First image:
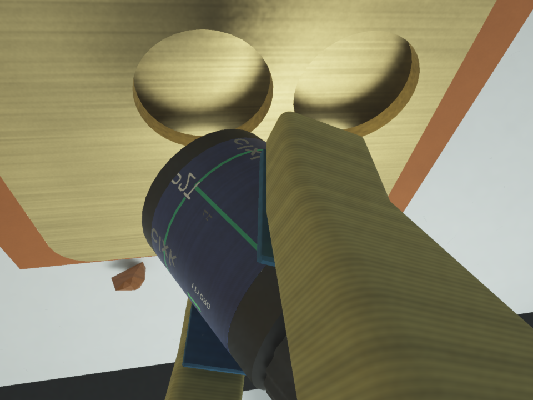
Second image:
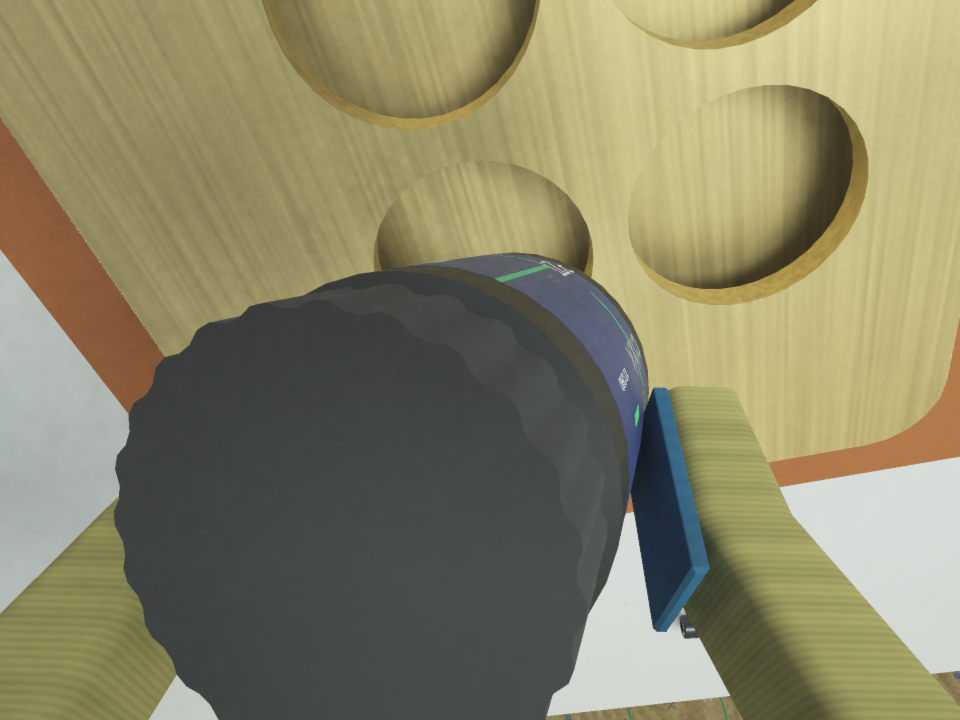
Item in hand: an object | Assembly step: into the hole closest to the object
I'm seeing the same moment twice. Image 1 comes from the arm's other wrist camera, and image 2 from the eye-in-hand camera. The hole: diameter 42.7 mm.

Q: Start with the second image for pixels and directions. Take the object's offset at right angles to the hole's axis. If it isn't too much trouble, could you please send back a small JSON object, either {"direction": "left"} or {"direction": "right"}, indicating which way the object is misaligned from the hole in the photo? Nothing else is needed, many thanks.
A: {"direction": "right"}
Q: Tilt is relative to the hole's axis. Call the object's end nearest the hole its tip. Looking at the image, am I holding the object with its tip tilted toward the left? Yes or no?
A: No
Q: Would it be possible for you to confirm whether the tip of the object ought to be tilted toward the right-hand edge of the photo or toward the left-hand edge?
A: It ought to be tilted toward the left-hand edge.
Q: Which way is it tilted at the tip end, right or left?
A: right
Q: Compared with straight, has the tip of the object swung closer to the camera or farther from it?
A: farther
